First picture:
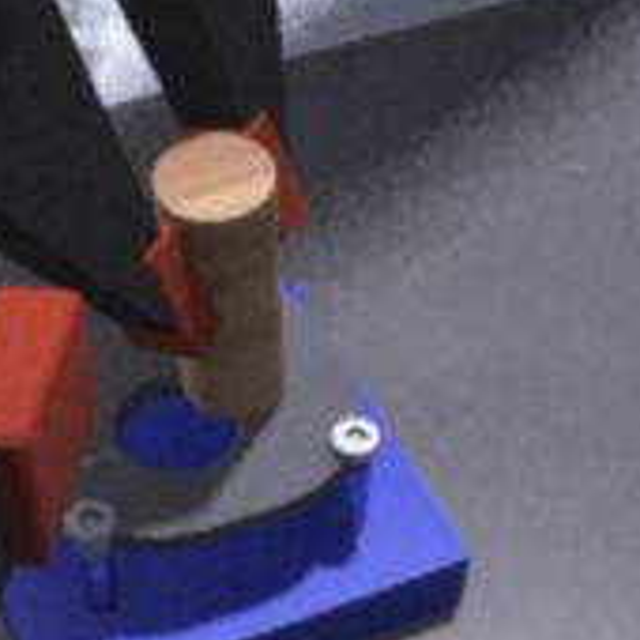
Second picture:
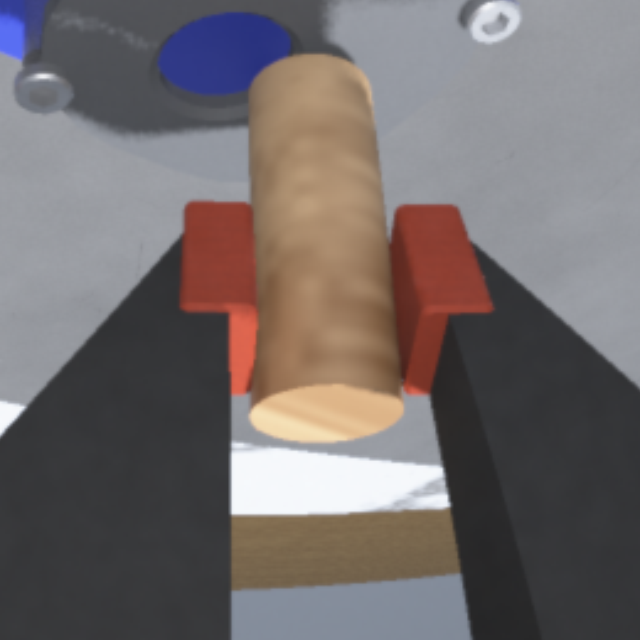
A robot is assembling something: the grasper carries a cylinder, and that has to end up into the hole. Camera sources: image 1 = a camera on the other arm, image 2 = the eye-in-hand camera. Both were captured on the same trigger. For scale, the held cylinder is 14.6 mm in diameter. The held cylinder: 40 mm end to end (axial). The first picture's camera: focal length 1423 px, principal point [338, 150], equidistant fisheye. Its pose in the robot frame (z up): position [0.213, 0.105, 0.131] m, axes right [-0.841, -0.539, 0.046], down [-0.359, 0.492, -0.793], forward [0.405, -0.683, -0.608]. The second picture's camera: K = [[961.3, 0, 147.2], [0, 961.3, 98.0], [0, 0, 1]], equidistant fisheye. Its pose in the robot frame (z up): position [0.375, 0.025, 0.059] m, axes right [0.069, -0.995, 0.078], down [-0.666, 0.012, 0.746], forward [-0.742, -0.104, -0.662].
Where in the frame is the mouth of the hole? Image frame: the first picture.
[179, 422]

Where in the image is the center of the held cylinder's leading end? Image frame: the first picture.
[234, 376]

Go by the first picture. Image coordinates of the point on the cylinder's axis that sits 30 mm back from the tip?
[219, 231]

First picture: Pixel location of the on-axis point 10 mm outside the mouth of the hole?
[176, 373]

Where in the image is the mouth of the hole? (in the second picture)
[227, 69]

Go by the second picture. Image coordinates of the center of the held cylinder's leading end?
[309, 96]

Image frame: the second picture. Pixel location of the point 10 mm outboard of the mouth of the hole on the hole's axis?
[239, 135]

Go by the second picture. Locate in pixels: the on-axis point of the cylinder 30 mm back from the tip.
[323, 323]

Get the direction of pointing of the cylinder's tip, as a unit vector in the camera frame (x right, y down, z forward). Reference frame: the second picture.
[0.05, -0.75, 0.65]

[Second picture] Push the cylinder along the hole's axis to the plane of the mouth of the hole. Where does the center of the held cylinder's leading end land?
[305, 82]

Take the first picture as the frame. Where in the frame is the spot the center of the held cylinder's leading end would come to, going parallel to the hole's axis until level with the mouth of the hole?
[234, 387]

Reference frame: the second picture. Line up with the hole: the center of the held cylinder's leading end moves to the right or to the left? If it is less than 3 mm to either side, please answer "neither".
left

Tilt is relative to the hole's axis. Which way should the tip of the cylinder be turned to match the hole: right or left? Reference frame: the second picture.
Left

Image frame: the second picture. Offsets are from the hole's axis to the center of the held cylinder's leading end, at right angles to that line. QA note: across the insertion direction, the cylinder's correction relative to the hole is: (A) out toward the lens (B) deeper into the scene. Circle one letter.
A
